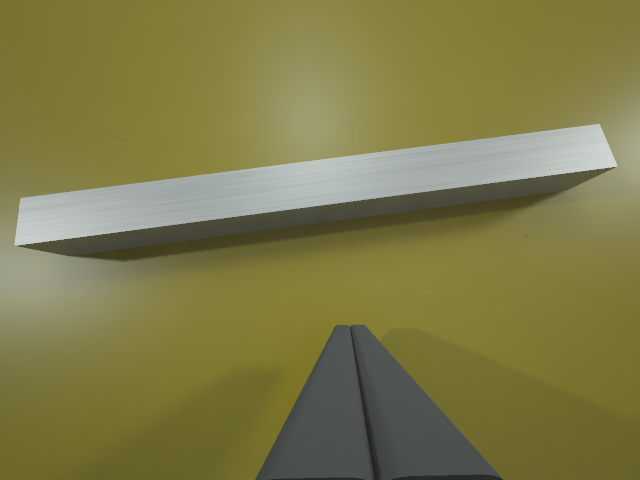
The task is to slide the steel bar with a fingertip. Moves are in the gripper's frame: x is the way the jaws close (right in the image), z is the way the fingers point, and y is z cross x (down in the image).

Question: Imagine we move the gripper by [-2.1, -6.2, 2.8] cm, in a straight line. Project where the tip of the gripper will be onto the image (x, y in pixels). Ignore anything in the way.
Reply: [287, 153]

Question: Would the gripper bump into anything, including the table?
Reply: No.

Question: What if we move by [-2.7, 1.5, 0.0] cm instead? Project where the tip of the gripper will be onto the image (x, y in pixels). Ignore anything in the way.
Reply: [283, 358]

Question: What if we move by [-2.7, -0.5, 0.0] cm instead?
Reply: [278, 324]

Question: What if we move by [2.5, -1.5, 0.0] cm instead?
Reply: [419, 300]
